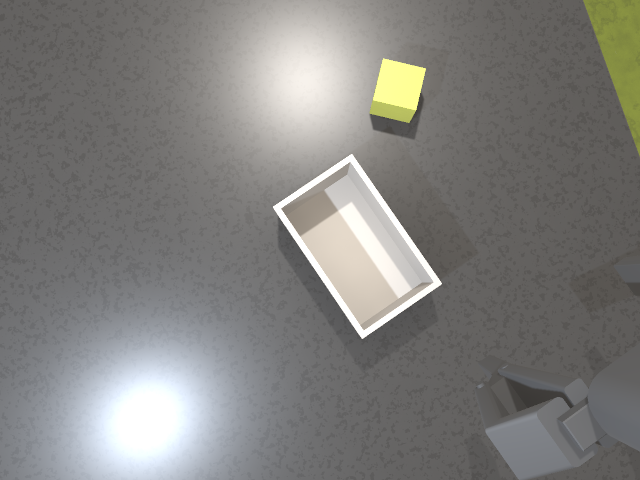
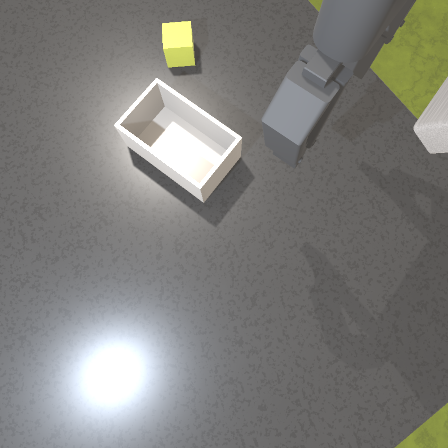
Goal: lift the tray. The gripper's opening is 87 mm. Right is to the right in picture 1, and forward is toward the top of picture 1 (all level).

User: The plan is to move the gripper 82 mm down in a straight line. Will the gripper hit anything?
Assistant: No.
